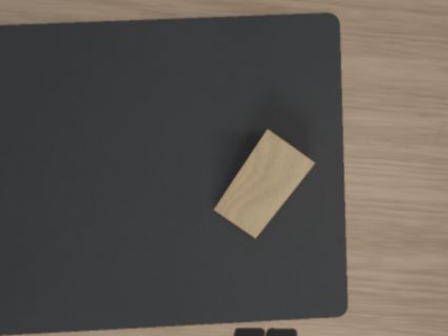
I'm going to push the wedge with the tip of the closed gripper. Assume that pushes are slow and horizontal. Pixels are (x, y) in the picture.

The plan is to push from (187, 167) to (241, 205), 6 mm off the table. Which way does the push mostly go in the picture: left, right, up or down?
right

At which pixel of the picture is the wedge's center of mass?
(269, 176)

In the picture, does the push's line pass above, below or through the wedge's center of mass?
Below it

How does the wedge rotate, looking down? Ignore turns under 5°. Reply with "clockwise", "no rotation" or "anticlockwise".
anticlockwise
